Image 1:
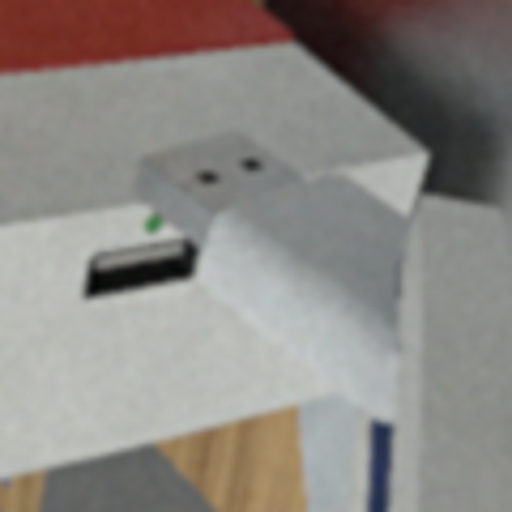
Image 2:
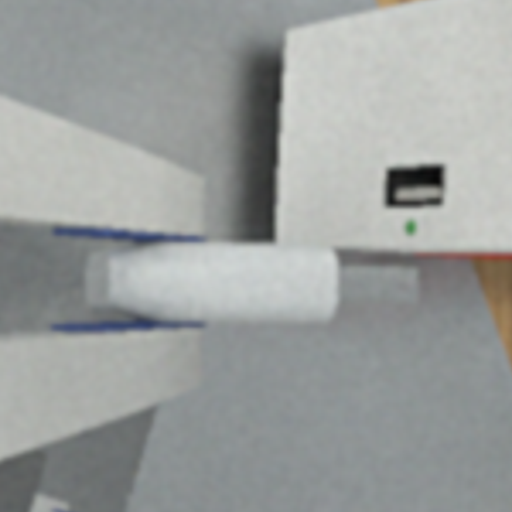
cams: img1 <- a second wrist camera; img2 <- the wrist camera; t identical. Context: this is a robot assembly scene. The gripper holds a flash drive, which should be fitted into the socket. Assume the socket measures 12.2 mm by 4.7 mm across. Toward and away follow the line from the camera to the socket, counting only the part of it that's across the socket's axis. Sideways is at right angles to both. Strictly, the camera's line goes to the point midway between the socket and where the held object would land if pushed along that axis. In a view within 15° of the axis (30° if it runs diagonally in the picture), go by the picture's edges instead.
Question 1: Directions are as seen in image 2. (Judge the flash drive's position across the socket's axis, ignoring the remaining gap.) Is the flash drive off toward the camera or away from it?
away
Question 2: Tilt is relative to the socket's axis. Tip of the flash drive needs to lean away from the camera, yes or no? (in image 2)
Yes
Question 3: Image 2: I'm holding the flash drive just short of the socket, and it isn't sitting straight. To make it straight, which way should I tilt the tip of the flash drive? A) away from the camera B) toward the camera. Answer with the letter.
A
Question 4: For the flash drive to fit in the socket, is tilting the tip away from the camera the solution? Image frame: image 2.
Yes
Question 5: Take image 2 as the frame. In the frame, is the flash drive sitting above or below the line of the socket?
Below
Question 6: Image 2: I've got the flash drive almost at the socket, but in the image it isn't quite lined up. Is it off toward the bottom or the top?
bottom
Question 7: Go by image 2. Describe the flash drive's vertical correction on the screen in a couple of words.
Move it up
